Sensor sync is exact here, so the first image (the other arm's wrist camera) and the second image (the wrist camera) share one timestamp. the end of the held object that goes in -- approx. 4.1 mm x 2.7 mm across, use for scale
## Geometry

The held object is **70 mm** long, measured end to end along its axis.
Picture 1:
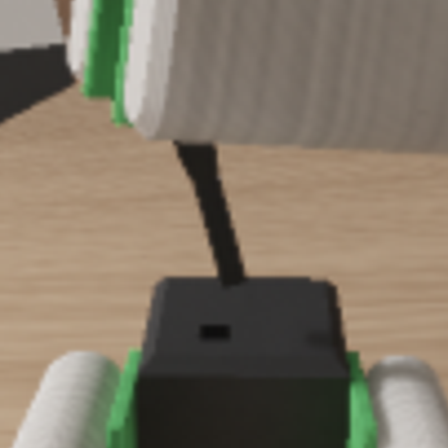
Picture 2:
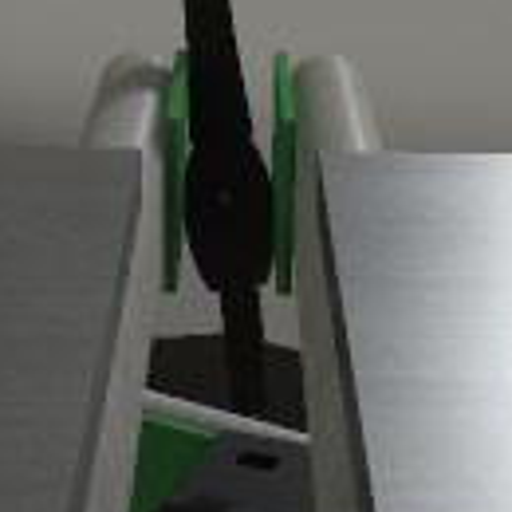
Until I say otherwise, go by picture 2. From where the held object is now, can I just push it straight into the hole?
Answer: Not yet. Swing the held object's rear end 9° to the right and 18° nearer to the camera, pivoting on its tip. Roll it 6° clockwise, as seen from its rear end. Shift the held object 0.6 mm to the right and 1.6 mm further from the camera. Then push it straight in.
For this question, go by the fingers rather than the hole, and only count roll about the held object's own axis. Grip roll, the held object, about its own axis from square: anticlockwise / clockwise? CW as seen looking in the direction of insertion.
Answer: clockwise
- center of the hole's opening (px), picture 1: (215,332)
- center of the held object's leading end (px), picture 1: (232,275)
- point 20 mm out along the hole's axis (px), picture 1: (218,144)
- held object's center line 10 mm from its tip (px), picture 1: (209,193)
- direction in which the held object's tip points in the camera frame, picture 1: [0.20, 0.88, 0.43]
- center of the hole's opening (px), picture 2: (257,460)
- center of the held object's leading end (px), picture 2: (252,410)
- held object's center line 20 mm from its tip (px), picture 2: (231,220)
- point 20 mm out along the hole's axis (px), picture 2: (261,279)
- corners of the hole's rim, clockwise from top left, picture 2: (242,450), (281,457), (272,471), (232,463)
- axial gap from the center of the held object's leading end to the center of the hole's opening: 6.2 mm
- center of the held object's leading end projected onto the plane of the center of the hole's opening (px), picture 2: (251,467)
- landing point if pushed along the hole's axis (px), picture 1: (231,333)
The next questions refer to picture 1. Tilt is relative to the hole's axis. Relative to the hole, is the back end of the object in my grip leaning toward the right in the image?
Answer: No
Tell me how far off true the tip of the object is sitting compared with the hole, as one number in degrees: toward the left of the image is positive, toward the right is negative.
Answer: -14°
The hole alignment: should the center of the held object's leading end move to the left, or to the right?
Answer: left
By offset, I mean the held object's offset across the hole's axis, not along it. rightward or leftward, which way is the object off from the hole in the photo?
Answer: rightward
